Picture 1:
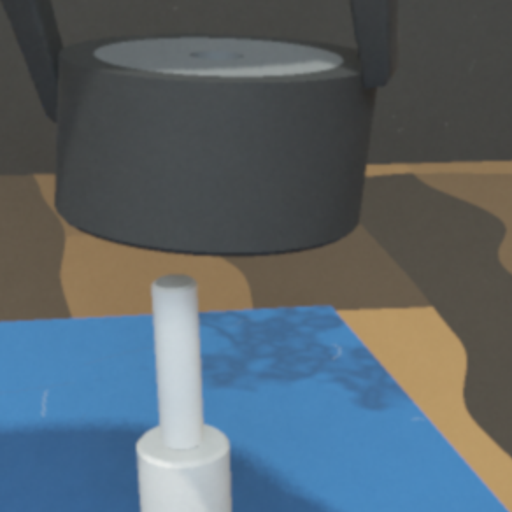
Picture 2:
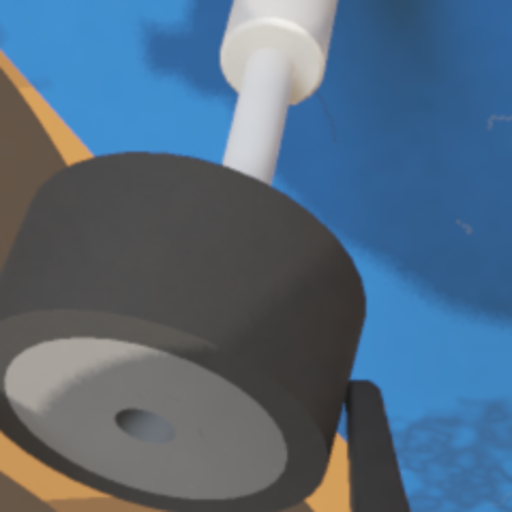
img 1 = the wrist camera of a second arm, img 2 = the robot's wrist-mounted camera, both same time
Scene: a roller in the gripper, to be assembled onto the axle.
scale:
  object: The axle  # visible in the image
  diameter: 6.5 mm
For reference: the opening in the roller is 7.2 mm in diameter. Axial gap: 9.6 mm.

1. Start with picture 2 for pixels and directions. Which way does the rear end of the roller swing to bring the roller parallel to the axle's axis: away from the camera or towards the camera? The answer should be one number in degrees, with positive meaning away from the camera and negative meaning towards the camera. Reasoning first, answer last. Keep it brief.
Leading end at (195, 275)
20 mm back along its center line: (149, 412)
If it were straight, that would be at (164, 406)
The difference has a component of 10.8 px away from the camera
At about 5.13 px/mm, that's 10.8 / 5.13 = 2.1 mm
Its rear end leans asin(2.1 / 20) = 6° that way, so its leading end points towards the camera
So: -6
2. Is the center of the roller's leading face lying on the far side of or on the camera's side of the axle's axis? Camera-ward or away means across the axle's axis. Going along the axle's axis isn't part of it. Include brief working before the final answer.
Picture 2: leading end at (195, 275), axle at (239, 205)
Picture 1: leading end at (203, 213), axle at (174, 281)
Let g be the gap along the axis, d the offset away from picture 2's camera, and s the offset to the right in picture 2
s ≈ -3.3 mm
In picture 2 it looks 9.1 mm out along the axis: 0.7 g + 0.71 d + 0.01 s = 9.1
In picture 1 it looks 9.3 mm out along the axis: 0.93 g + 0.31 d + 0.2 s = 9.3
Solving: g = 9.6 mm, d = 3.4 mm
So: far side
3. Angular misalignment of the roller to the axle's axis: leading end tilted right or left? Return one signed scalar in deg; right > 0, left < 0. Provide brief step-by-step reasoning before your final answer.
Leading end at (195, 275)
20 mm back along its center line: (149, 412)
If it were straight, that would be at (164, 406)
The difference has a component of 12.6 px left
At about 8.91 px/mm, that's 12.6 / 8.91 = 1.4 mm
Its rear end leans asin(1.4 / 20) = 4° that way, so its leading end points right
So: 4
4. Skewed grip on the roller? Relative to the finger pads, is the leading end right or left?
right
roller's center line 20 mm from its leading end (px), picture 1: (215, 69)
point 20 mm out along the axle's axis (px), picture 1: (166, 146)
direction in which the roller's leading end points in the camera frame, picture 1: [0.00, 0.92, 0.40]
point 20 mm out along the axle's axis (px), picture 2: (211, 329)
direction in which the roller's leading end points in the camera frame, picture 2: [0.24, -0.87, 0.43]
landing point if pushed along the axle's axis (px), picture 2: (209, 218)
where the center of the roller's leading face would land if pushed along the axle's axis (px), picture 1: (206, 276)
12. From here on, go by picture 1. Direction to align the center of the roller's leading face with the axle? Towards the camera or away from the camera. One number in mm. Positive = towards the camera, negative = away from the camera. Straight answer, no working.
1.1
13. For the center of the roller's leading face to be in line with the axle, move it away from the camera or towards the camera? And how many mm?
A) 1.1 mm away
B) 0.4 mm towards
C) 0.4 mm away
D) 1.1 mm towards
D
